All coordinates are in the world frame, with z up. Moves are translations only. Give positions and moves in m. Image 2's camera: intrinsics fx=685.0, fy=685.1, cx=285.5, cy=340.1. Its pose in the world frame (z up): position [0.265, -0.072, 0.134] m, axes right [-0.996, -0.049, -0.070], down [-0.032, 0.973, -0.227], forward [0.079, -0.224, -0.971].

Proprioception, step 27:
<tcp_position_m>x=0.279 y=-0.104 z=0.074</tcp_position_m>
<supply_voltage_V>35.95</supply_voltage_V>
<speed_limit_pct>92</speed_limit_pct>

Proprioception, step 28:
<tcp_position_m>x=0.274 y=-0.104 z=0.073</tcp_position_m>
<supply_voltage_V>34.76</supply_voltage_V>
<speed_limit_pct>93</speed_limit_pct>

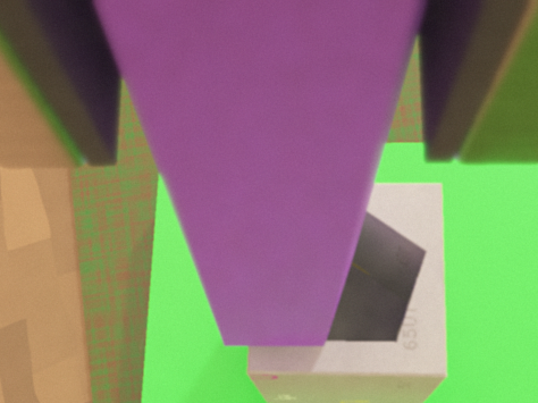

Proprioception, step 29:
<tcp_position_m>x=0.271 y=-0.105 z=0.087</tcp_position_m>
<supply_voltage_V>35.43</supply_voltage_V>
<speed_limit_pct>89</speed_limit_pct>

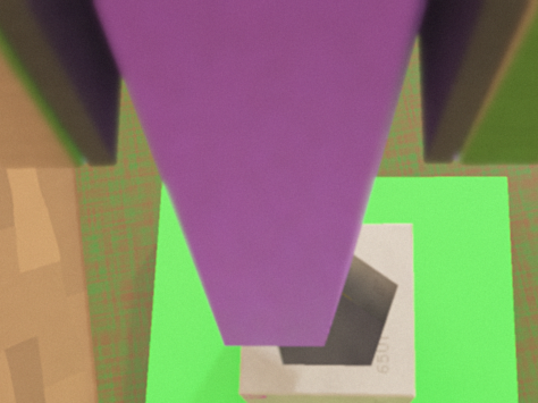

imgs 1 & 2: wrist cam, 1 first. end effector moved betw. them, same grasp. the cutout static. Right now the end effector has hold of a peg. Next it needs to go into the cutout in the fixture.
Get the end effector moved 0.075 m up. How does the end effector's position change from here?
x=0.000 y=0.000 z=0.075

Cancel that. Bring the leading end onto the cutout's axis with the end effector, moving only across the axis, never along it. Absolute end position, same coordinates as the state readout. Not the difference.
x=0.263 y=-0.105 z=0.087

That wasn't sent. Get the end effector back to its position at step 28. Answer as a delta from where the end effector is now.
x=0.003 y=0.001 z=-0.014
